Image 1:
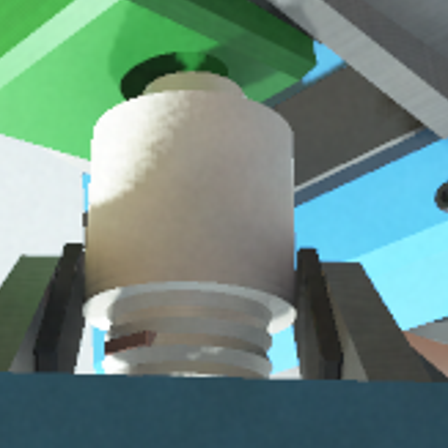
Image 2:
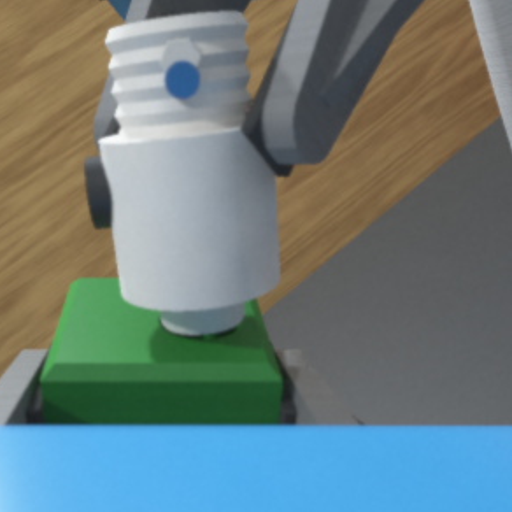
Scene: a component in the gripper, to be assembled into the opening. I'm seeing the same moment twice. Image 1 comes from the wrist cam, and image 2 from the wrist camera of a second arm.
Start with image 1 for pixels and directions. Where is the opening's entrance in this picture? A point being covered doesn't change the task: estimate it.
(174, 82)
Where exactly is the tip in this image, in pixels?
(193, 98)
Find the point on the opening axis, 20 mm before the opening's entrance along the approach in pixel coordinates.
(196, 222)
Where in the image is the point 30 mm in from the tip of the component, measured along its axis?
(188, 316)
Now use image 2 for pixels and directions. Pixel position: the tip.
(203, 319)
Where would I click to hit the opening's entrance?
(199, 319)
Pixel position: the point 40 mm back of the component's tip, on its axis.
(178, 55)
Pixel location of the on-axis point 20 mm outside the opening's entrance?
(203, 205)
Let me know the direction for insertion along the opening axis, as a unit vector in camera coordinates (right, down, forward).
[0.00, 0.87, 0.49]
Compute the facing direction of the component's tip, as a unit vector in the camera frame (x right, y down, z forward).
[0.11, 0.92, 0.38]
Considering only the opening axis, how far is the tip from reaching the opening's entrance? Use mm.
2 mm
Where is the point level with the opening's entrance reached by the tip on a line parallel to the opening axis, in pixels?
(202, 327)
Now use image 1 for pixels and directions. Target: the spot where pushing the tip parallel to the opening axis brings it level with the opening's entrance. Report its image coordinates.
(191, 87)
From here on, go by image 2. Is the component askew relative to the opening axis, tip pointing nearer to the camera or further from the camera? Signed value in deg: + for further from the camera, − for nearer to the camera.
-6
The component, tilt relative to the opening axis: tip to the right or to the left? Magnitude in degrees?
right, 7 deg
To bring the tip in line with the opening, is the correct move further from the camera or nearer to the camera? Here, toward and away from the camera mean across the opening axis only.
further
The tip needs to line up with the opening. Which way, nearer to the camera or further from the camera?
further
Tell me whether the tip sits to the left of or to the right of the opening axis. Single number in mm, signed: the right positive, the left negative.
1
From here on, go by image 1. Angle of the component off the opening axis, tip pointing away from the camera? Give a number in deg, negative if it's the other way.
1
